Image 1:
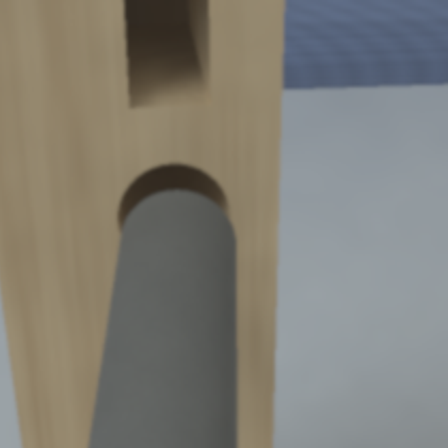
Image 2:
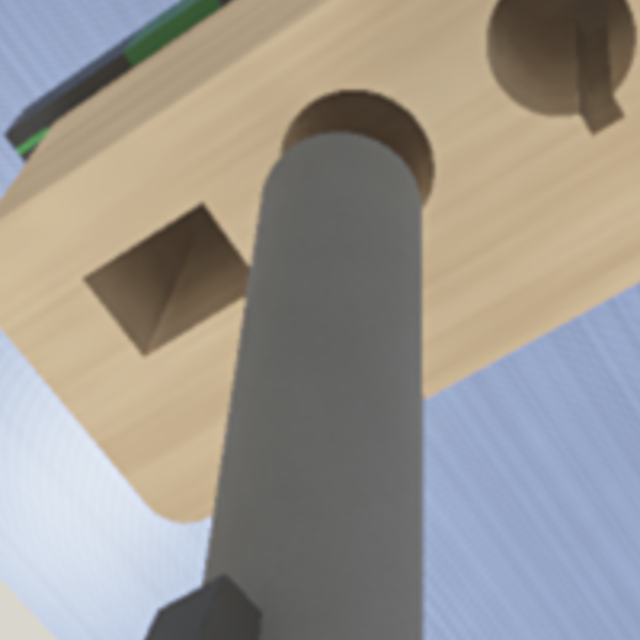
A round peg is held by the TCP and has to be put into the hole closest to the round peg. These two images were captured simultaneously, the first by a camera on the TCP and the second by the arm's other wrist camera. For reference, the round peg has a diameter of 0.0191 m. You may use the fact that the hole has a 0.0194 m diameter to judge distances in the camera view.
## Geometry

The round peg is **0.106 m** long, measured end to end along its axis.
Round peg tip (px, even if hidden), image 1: (179, 241)
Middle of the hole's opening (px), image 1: (174, 218)
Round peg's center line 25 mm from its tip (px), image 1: (173, 317)
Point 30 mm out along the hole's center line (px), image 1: (188, 303)
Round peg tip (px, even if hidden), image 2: (341, 203)
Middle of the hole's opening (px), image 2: (356, 168)
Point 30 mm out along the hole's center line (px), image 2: (332, 264)
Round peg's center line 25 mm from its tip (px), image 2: (334, 309)
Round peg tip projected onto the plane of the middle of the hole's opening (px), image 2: (350, 171)
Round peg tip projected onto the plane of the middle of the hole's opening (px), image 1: (174, 212)

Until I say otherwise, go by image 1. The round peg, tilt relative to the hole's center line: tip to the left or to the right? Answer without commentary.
Right

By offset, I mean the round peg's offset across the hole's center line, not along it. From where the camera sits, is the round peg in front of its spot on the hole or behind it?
in front

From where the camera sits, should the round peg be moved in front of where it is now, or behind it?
behind
